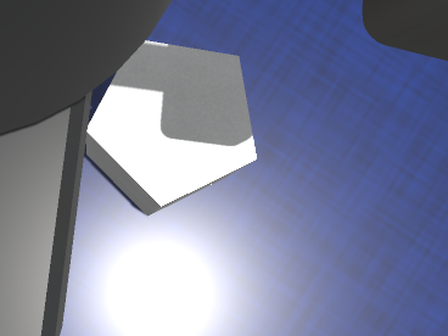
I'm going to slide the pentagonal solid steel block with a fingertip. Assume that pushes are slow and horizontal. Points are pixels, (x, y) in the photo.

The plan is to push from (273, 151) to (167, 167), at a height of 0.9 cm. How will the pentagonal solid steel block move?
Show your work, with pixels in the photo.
In the photo, it goes mostly left.
The center of mass is at (166, 131). Projected to the push's height, it's at (162, 138).
The push's line passes below the center of mass.
Pushing left, below the center of mass, turns it clockwise.
Answer: It slides, and turns clockwise by about 30° (seen from above).
